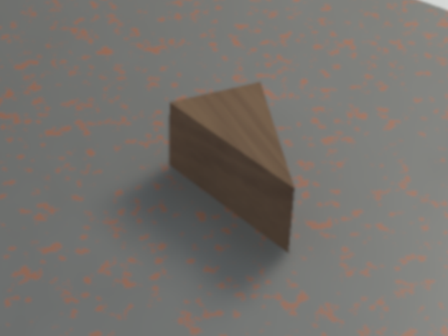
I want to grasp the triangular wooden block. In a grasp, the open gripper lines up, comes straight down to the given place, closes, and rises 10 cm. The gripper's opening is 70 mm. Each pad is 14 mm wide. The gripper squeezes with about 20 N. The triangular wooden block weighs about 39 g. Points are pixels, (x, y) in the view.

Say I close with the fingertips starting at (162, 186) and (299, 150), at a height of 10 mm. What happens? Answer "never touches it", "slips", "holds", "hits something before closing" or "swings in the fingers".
holds
